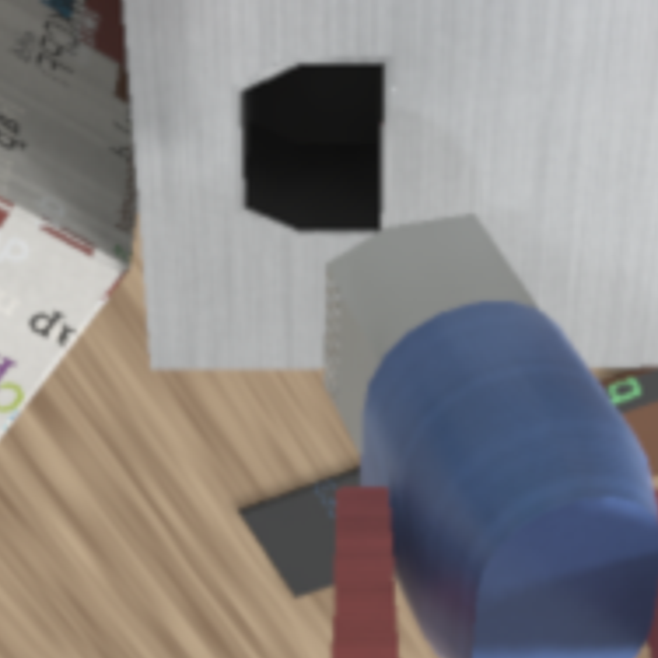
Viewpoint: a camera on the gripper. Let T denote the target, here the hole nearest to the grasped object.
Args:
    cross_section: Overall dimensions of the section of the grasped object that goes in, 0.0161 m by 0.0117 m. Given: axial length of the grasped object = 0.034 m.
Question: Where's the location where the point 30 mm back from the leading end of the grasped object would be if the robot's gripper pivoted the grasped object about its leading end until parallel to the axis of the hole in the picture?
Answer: [412, 583]
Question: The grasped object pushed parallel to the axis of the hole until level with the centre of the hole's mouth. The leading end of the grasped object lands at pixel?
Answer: [387, 162]
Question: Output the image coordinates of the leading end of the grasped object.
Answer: [396, 311]
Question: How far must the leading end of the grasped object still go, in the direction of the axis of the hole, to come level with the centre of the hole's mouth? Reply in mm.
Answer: 21.7 mm
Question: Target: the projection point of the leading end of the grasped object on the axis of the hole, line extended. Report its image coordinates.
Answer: [313, 298]
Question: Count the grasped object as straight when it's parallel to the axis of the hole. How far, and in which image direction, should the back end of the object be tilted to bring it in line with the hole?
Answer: 16.7° to the left
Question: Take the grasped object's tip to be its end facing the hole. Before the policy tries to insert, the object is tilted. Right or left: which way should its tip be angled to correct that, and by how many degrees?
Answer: Right, 16.7 degrees
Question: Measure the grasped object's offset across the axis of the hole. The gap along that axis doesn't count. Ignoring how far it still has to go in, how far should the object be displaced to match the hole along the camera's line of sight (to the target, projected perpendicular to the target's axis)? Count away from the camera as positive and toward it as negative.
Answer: -1.5 mm
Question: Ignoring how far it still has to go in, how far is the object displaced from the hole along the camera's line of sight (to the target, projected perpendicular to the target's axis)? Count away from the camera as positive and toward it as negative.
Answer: +1.5 mm
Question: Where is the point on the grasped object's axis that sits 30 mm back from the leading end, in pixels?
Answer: [543, 566]
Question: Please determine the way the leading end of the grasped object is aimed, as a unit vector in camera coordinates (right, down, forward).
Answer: [-0.31, -0.60, 0.74]
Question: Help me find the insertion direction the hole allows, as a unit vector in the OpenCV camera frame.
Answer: [-0.02, -0.63, 0.78]
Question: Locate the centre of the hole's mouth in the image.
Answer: [312, 150]
